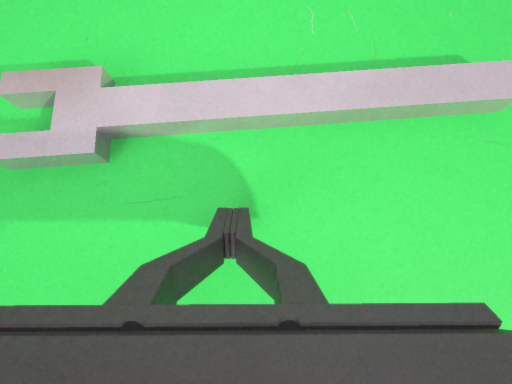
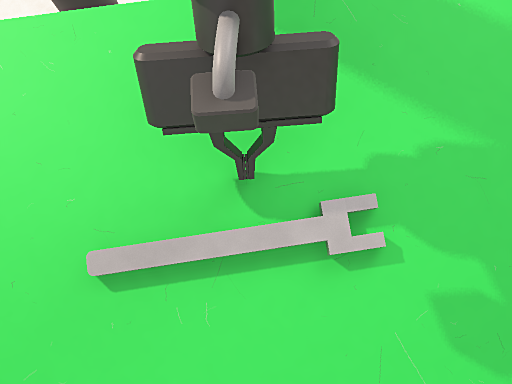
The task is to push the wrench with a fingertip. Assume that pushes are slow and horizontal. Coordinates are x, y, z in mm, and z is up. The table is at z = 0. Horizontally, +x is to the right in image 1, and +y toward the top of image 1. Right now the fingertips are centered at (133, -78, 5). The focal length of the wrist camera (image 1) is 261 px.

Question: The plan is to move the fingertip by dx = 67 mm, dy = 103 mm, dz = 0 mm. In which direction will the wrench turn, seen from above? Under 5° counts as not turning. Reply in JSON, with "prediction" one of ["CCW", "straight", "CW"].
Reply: {"prediction": "CCW"}

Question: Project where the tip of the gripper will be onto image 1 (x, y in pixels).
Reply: (359, 32)

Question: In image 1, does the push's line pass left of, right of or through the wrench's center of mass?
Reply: Right of it
